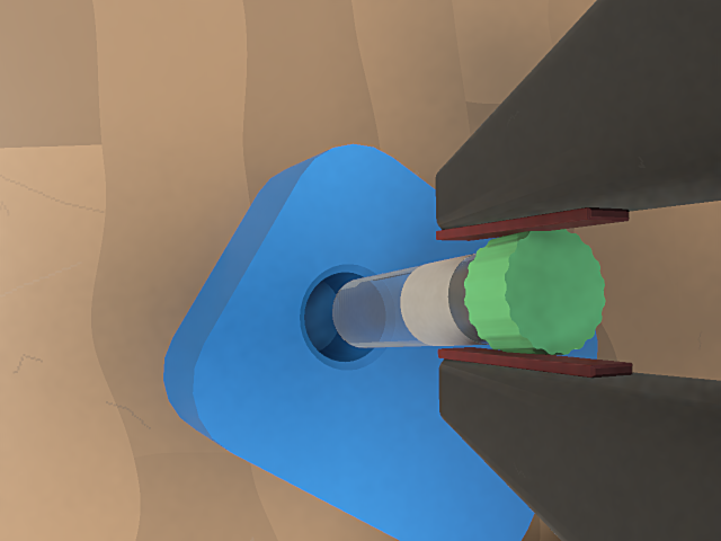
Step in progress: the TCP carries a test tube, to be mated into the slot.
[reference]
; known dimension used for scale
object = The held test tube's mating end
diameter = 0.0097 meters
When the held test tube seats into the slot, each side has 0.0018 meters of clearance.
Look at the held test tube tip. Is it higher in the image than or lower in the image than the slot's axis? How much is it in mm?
Higher, 0.6 mm
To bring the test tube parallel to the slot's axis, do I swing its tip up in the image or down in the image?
Up
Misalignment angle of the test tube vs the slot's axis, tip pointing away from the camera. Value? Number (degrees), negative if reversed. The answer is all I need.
-1
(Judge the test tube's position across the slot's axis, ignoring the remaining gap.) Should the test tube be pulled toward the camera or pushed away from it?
pushed
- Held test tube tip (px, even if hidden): (360,313)
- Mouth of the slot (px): (349,317)
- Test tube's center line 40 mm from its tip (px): (552,290)
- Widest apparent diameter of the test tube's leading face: 62 px
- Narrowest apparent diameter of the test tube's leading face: 55 px
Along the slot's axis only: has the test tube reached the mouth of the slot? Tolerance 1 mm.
No
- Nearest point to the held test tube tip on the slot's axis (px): (364,317)
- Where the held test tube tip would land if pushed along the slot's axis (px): (345,312)
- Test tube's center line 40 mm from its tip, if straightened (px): (546,320)
